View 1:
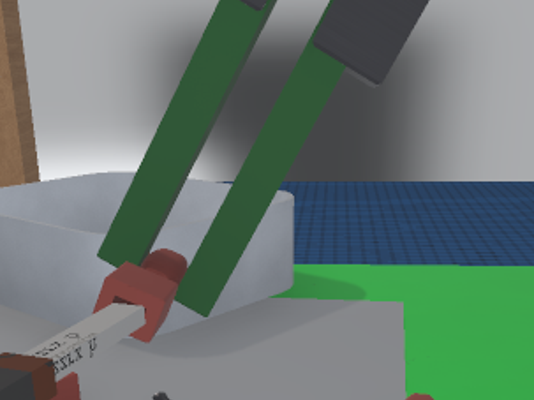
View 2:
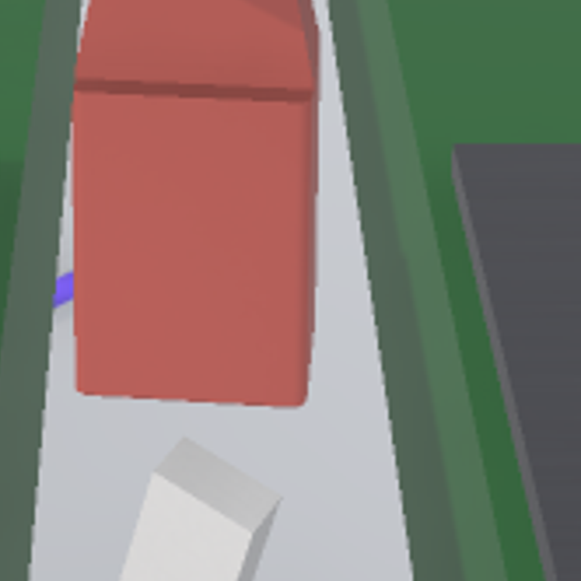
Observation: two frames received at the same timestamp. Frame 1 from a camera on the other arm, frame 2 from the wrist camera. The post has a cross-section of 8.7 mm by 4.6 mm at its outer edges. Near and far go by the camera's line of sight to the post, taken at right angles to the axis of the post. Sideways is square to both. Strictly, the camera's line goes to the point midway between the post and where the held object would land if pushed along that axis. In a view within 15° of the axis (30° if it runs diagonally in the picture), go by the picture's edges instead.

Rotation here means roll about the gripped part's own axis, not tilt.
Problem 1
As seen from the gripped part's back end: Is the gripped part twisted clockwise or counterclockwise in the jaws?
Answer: Clockwise
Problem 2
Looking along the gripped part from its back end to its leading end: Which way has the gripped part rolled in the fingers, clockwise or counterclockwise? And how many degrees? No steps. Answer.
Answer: Clockwise, 6.3°
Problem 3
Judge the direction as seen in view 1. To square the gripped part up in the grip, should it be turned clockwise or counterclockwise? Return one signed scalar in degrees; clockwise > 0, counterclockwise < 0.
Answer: 6.3
